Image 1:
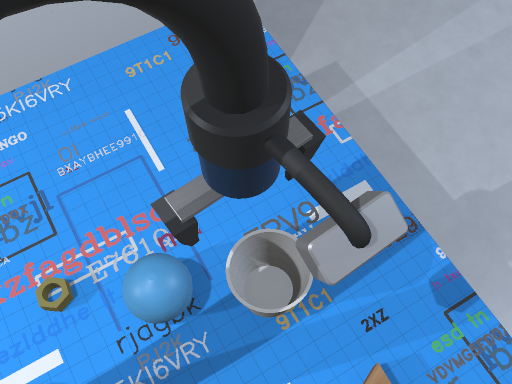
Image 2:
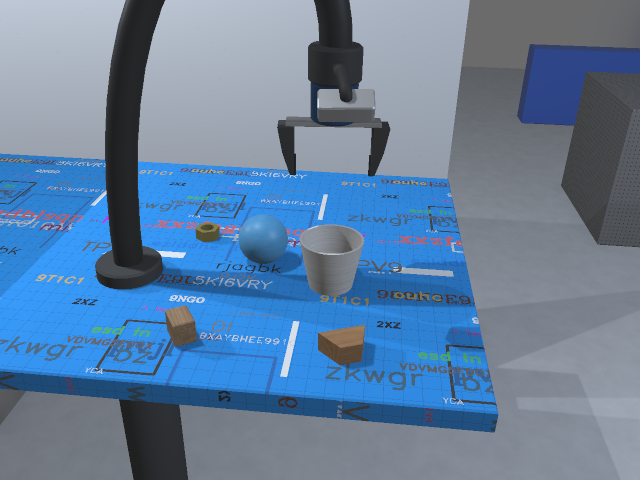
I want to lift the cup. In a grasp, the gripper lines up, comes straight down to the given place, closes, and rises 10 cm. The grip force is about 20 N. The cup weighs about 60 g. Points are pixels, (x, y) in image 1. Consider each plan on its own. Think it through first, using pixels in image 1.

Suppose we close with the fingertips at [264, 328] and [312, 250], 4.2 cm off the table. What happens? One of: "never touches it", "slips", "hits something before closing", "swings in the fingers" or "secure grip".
Way in: clear.
The fingers overlap it by 2.8 cm from their tips.
Width at the pads: 7.6 cm
Once gripped, the pads press on it about 25° from head-on.
Weight: about 60 g
Center of mass: [268, 281], 2.3 cm horizontally from the middle of where it's gripped
The pads can hold that.
Answer: secure grip

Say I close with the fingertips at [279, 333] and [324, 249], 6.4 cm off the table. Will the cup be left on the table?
Way in: clear.
The fingers overlap it by 0.6 cm from their tips.
They meet a corner or a slope.
That's too steep for friction to hold.
Answer: Yes.

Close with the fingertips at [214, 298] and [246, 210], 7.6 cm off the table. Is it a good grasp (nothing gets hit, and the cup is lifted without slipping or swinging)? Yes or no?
Way in: clear.
Between the pads: nothing. They close 0.5 cm short of it.
Answer: No

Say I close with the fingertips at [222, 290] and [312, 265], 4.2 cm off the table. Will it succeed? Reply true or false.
Way in: clear.
The fingers overlap it by 2.9 cm from their tips.
Width at the pads: 8.5 cm
Once gripped, the pads press on it about 10° from head-on.
Weight: about 60 g
Center of mass: [268, 281], 0.4 cm horizontally from the middle of where it's gripped
The pads can hold that.
Answer: true

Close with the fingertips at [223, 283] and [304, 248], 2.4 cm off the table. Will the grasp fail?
Way in: clear.
The fingers overlap it by 4.6 cm from their tips.
Width at the pads: 8.0 cm
Once gripped, the pads press on it about 10° from head-on.
Weight: about 60 g
Center of mass: [268, 281], 2.0 cm horizontally from the middle of where it's gripped
The pads can hold that.
Answer: No.
